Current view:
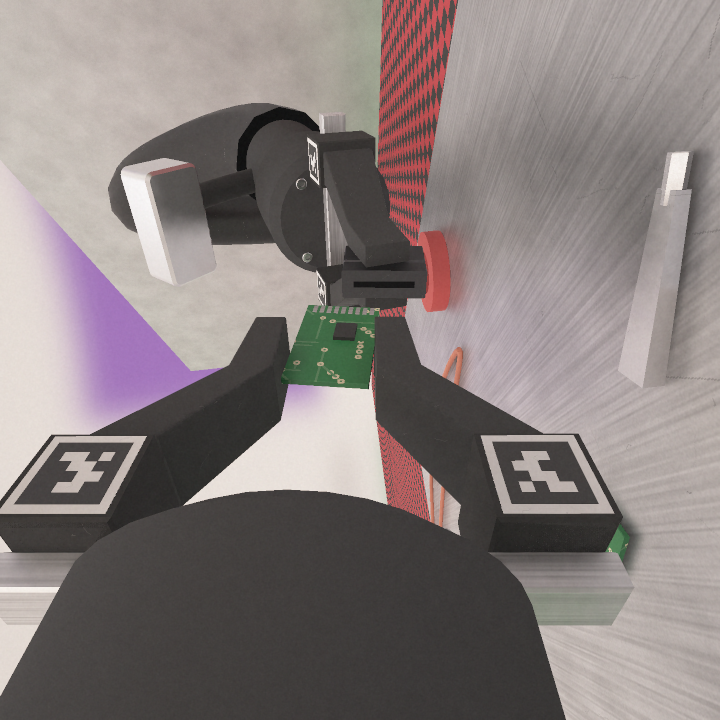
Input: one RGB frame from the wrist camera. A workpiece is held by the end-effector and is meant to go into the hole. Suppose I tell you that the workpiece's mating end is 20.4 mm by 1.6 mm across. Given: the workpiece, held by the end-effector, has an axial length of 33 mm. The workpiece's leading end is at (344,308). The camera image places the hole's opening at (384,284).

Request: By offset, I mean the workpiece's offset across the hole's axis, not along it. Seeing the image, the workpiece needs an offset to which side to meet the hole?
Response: The right
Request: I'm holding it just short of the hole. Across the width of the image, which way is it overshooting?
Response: To the left.
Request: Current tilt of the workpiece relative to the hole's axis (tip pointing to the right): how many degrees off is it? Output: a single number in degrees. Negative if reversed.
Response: 4
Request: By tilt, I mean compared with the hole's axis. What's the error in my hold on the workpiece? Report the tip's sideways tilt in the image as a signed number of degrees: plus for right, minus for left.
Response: 4°
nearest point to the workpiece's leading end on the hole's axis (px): (384,332)
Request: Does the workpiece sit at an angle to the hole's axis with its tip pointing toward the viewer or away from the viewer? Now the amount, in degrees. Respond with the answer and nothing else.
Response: toward, 2°
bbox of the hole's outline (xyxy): [353, 281, 414, 288]
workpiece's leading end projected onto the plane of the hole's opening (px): (349,263)
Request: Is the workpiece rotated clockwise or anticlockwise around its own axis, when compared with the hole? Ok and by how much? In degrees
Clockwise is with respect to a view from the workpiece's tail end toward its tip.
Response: 0°
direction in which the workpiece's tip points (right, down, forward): [0.11, -0.61, 0.79]
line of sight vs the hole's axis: 27°
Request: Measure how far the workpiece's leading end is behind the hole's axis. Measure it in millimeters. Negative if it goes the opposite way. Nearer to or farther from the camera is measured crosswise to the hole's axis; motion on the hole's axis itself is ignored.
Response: -7.2
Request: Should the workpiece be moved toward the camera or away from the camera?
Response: away from the camera
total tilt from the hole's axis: 5°
